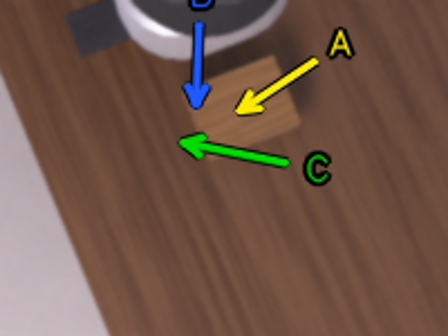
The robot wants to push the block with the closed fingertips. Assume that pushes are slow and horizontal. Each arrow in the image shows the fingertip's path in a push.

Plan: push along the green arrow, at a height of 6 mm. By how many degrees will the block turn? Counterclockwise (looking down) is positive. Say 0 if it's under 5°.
-25
